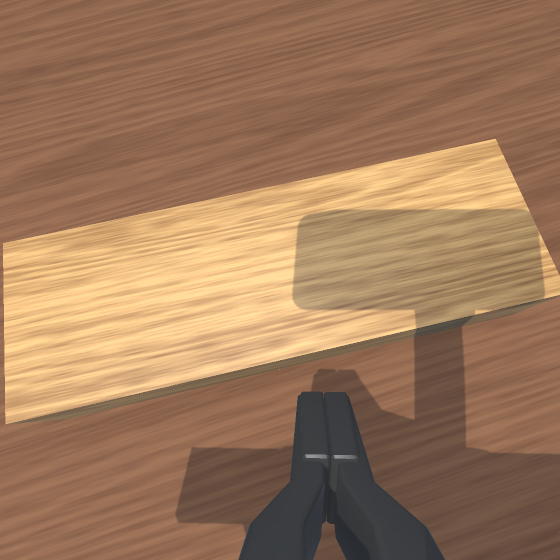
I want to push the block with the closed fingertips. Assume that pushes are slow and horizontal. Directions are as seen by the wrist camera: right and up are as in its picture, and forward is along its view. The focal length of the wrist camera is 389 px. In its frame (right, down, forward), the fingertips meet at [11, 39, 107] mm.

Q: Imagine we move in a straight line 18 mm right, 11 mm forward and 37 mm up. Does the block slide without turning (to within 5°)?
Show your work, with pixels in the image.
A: The push goes from [321, 423] to [377, 287].
In the image, it goes mostly up.
The center of mass is at [276, 281].
The push's line passes right of the center of mass.
Pushing up, right of the center of mass, turns it counterclockwise.
Answer: No
